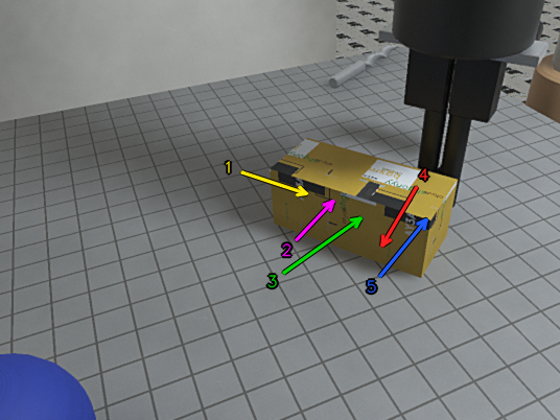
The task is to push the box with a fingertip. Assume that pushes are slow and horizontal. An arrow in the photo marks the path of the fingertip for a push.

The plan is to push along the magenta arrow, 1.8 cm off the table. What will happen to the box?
It slides, and turns clockwise by about 20° (seen from above).
